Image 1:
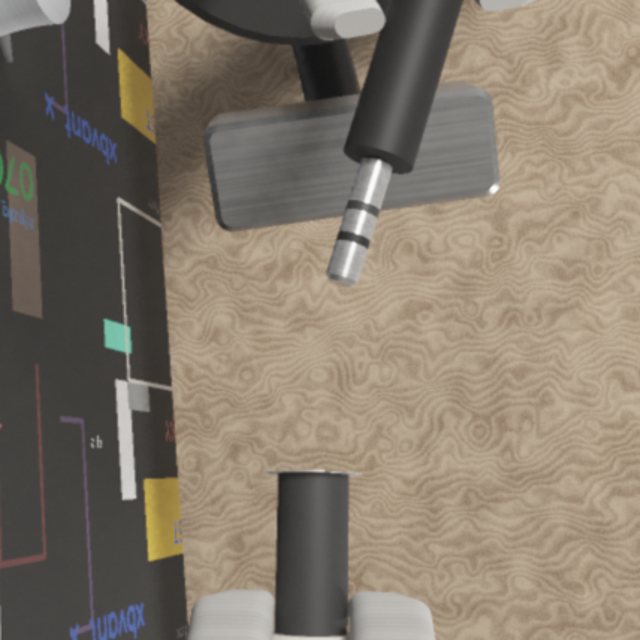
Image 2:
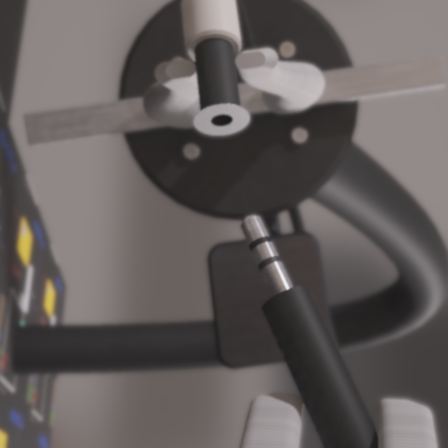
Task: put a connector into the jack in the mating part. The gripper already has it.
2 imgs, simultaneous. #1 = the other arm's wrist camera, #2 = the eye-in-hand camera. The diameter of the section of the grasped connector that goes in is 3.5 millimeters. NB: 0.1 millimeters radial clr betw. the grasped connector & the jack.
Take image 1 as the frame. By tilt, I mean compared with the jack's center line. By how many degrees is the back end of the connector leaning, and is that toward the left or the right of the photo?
16°, toward the right.

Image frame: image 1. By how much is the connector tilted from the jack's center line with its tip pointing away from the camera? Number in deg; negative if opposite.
+2

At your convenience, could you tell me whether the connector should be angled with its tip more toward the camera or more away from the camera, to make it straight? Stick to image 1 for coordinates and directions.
Toward

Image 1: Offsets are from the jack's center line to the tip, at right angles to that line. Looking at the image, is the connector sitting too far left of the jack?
No

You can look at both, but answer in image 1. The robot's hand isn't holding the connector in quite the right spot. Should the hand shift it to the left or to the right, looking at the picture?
It should shift it to the left.

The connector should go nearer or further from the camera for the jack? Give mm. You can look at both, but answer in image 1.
Nearer, 0.9 mm.

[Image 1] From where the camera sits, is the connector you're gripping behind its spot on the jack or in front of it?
Behind
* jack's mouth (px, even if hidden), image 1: (313, 474)
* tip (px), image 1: (340, 283)
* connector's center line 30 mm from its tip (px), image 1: (418, 25)
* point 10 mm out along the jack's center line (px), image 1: (314, 373)
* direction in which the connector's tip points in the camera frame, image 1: [-0.29, 0.94, -0.19]
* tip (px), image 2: (248, 219)
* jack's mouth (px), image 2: (221, 120)
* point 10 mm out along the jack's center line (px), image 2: (227, 171)
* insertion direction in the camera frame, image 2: [-0.15, -0.87, 0.46]
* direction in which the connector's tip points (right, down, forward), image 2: [-0.42, -0.82, 0.40]
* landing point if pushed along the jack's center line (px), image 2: (235, 115)
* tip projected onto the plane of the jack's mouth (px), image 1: (338, 474)
